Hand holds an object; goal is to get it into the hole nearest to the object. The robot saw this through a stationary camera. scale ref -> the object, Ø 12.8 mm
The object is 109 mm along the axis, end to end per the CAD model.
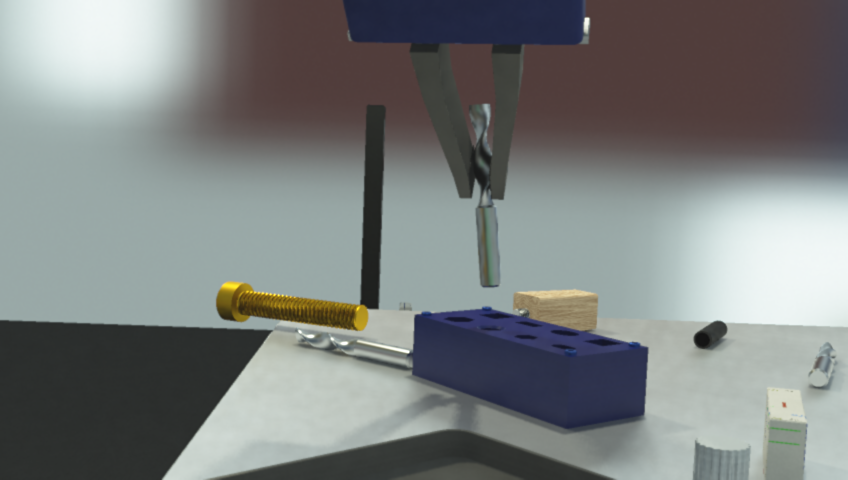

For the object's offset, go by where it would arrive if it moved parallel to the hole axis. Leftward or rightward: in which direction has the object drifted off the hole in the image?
Leftward
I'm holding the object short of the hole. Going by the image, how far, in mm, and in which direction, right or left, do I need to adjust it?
1.2 mm, right
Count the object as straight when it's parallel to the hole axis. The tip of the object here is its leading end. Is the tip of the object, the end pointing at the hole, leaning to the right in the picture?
Yes
